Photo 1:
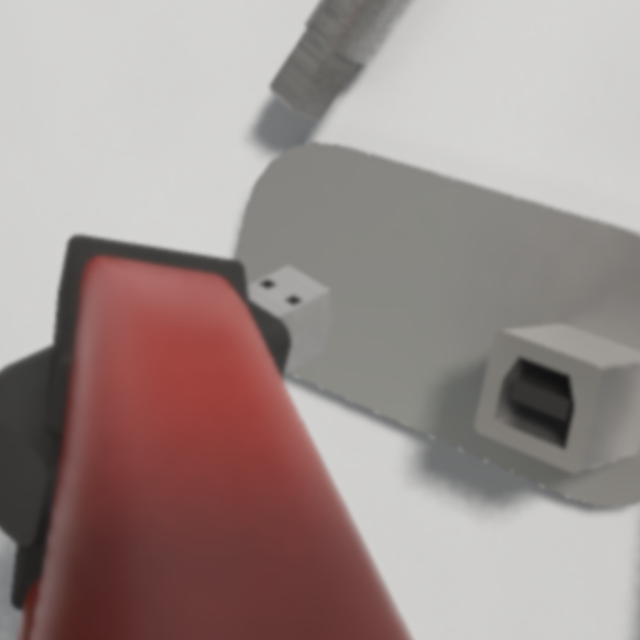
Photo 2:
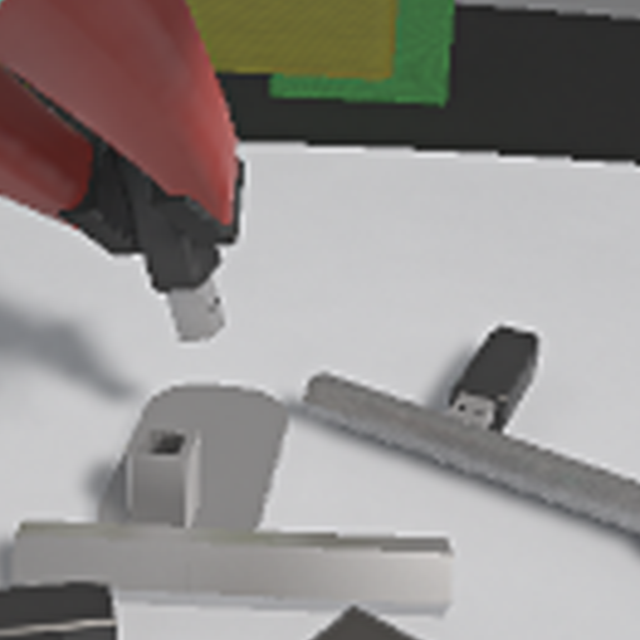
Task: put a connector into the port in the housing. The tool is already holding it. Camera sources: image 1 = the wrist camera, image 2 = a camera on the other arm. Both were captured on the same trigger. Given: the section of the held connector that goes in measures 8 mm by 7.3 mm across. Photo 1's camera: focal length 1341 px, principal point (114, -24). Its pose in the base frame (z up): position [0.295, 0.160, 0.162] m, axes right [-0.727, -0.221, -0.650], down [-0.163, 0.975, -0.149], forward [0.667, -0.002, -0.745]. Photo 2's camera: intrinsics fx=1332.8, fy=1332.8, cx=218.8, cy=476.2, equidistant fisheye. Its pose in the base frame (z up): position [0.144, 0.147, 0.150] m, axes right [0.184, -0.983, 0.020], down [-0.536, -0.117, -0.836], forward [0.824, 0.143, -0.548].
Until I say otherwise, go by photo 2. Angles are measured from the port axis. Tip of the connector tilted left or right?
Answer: Right
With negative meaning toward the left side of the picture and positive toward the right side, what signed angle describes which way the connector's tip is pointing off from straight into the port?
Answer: +16°
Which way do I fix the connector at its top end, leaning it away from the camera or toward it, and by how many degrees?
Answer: Toward the camera, 2°
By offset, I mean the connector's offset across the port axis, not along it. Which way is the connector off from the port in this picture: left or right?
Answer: right
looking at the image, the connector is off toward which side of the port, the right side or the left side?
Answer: the right side
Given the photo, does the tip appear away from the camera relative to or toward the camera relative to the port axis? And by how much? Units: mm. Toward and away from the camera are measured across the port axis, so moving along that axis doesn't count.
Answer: Away, 22.0 mm
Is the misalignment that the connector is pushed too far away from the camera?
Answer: Yes
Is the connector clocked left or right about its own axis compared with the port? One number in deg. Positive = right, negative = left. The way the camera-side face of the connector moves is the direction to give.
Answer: -11
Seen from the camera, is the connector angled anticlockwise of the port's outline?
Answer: No
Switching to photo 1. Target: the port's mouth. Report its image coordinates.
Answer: (536, 400)
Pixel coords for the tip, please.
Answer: (303, 305)
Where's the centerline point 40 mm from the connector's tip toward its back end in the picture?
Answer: (48, 441)
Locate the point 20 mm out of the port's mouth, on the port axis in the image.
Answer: (449, 418)
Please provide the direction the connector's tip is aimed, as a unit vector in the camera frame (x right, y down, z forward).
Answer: [0.67, -0.13, 0.73]
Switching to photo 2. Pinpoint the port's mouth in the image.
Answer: (163, 442)
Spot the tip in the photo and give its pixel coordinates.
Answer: (204, 331)
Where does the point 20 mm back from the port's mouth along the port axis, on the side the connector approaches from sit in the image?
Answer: (163, 347)
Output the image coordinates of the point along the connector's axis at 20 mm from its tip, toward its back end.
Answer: (177, 239)
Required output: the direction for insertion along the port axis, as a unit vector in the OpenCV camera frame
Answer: [-0.02, 0.84, 0.55]
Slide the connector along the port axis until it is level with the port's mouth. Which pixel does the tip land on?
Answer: (203, 385)
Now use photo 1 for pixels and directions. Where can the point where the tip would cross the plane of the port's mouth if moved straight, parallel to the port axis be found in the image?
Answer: (358, 301)
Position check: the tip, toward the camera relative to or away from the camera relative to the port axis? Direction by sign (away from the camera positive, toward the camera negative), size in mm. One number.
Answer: 19.5
